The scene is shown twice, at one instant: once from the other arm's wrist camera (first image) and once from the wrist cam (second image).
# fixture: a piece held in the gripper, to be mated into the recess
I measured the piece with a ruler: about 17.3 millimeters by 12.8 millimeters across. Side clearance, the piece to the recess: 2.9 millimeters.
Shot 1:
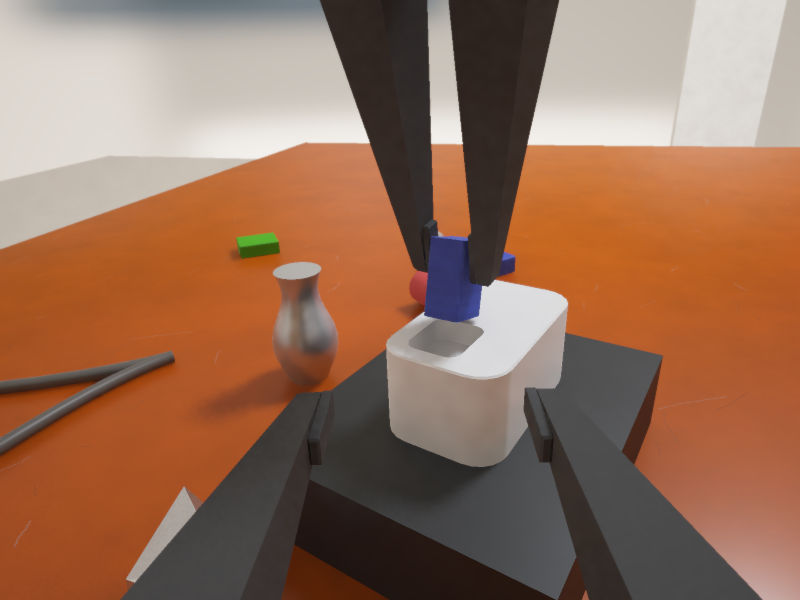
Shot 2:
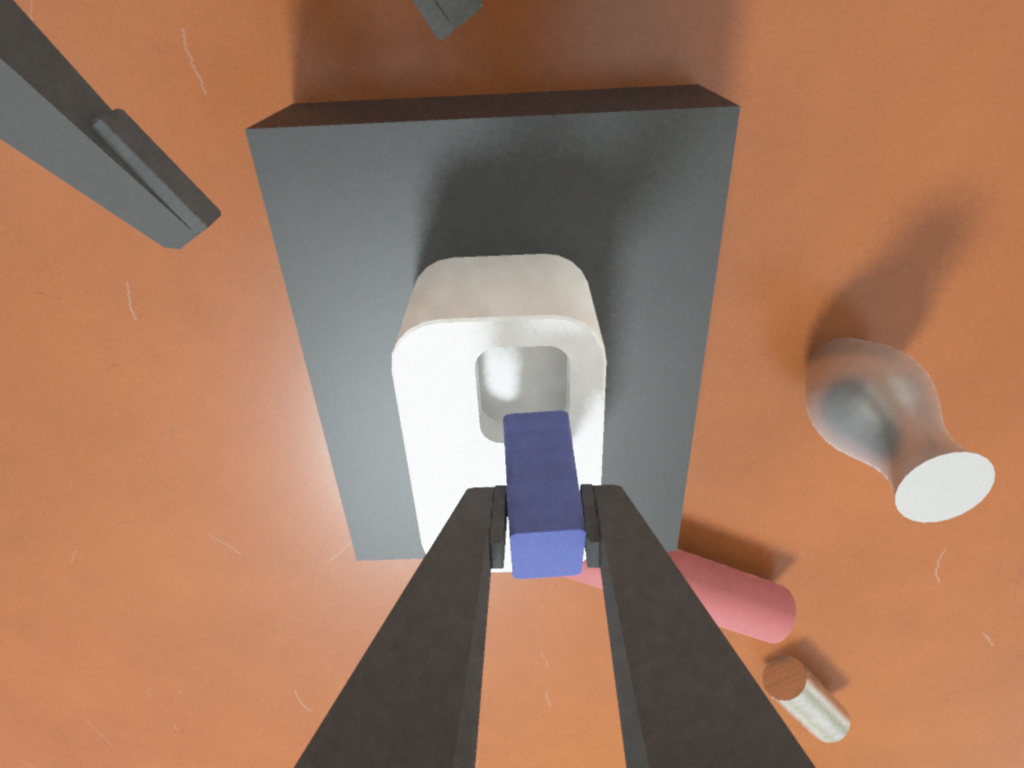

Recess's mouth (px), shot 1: (446,336)
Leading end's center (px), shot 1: (452,315)
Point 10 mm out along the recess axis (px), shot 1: (446,308)
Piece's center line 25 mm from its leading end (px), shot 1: (459,240)
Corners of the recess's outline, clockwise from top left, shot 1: (402,345), (439,316), (488,329), (455,360)
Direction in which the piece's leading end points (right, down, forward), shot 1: [-0.08, 0.98, 0.18]
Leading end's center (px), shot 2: (536,438)
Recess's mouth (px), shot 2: (523,397)
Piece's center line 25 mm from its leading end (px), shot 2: (547,553)
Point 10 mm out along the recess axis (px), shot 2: (524,426)
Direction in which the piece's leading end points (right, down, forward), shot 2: [-0.05, -0.74, 0.67]
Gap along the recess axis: 3.7 mm
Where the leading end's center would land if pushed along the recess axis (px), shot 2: (535,427)
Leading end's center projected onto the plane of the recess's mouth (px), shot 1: (451,325)
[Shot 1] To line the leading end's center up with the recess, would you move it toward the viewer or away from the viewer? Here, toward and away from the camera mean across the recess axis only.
Toward
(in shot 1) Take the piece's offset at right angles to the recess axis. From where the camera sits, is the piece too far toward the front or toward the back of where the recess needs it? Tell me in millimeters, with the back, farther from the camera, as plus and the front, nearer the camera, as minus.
+7.9 mm
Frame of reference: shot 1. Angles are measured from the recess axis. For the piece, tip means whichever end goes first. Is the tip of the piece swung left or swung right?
It's swung left.
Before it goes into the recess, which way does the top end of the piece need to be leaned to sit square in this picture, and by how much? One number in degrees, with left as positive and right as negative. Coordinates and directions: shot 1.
5°
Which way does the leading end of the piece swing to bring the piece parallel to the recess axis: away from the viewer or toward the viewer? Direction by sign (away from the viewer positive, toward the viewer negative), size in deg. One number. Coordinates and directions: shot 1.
+15
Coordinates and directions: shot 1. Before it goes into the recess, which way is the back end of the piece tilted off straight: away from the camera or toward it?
The back end is tilted 15° away from the camera.
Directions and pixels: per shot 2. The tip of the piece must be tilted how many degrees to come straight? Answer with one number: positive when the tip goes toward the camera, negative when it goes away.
-15°
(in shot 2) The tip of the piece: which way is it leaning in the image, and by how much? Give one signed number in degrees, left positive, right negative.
2°
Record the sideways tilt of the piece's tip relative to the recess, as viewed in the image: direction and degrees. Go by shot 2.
Left, 2°
